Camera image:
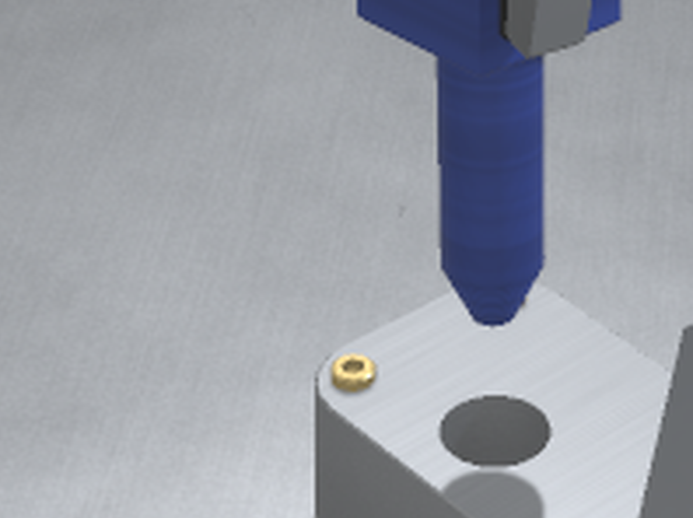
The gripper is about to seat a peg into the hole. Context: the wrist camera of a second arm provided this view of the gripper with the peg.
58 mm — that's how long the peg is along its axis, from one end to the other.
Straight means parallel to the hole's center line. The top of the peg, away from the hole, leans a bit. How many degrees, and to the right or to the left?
2° to the left

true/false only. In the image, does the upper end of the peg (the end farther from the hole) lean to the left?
true

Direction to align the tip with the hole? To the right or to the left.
Right

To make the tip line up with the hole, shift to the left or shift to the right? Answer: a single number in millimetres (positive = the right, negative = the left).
1

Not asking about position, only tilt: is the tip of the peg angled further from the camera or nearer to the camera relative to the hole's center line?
Nearer

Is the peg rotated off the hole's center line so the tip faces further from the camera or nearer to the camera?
Nearer

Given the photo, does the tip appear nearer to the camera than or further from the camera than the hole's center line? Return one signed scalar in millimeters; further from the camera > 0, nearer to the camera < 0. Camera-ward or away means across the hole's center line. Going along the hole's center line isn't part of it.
0

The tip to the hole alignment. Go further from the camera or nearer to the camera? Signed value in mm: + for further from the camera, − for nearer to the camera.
0
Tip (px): (493, 314)
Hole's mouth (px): (495, 430)
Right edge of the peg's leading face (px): (515, 314)
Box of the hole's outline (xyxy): [439, 395, 550, 467]
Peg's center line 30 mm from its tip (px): (490, 74)
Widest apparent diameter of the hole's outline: 112 px
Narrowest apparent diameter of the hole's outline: 72 px
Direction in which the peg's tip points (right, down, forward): [-0.05, 0.92, 0.39]
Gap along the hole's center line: 16 mm
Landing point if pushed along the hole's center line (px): (489, 429)
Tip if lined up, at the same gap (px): (499, 316)
